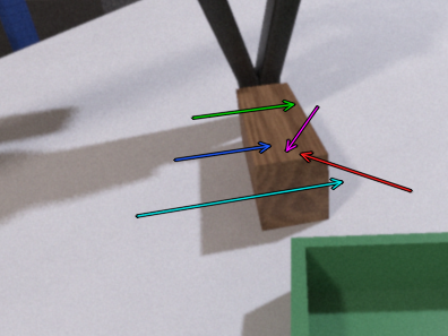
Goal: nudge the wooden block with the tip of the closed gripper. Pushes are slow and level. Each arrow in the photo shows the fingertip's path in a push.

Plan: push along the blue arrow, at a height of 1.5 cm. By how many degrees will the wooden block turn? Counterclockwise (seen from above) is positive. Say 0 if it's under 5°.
0
